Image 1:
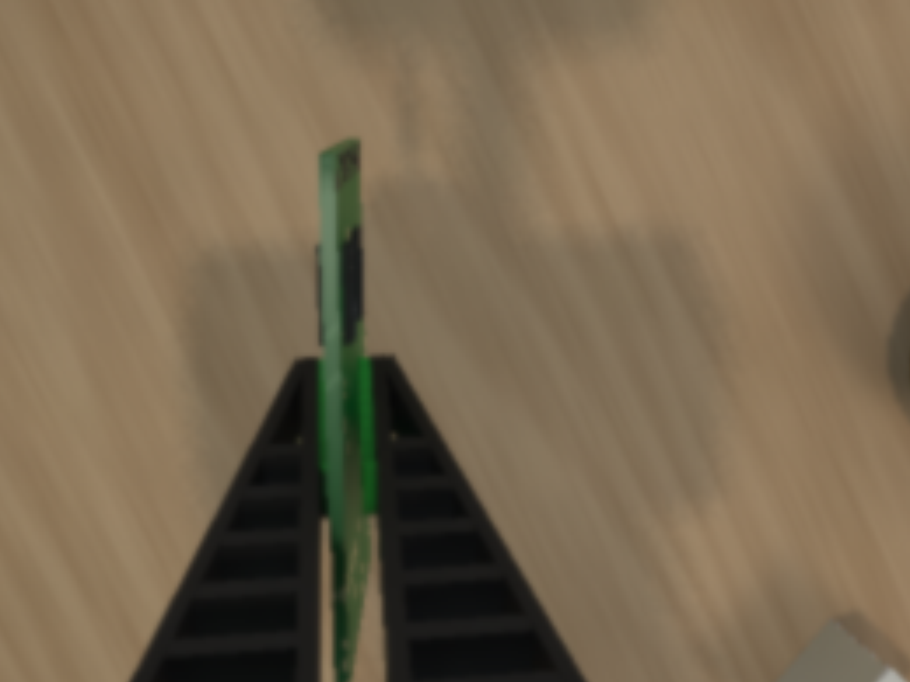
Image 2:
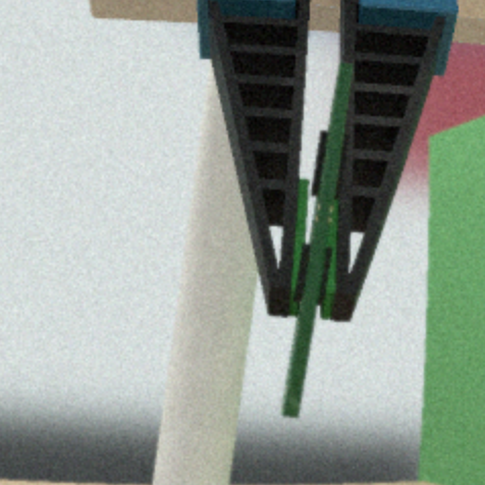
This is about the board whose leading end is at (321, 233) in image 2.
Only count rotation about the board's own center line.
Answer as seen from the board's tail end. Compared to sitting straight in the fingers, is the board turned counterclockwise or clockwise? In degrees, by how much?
4.7 degrees counterclockwise

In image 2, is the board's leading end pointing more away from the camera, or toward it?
Toward
